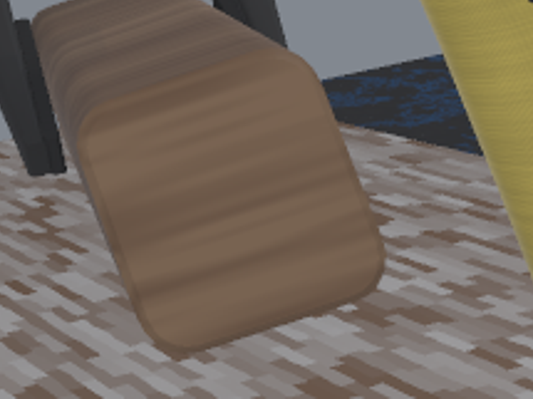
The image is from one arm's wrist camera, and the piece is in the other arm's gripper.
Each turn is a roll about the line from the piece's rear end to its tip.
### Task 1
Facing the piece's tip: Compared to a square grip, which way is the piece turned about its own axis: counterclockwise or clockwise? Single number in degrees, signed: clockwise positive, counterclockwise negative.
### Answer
-7.1
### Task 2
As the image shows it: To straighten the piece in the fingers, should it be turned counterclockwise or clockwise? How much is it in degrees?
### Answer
clockwise, 7.1°
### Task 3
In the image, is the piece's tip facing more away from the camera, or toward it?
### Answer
toward
